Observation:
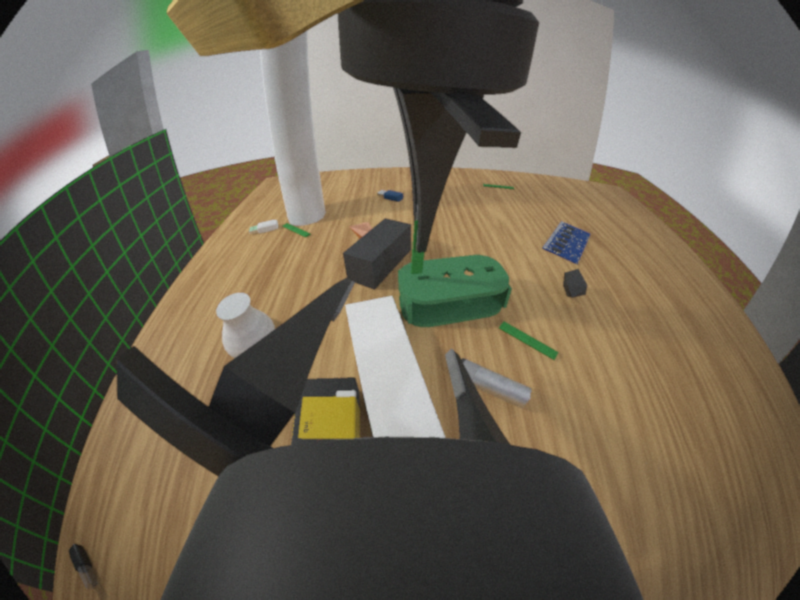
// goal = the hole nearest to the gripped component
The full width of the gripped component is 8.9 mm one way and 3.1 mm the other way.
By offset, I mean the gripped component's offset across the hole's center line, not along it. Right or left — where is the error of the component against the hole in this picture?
Left
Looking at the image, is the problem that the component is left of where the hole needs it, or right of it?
It's left of it.
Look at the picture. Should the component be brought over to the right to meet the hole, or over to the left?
right
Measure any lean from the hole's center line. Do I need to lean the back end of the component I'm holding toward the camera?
No.
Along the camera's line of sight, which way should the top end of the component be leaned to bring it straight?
Away from the camera
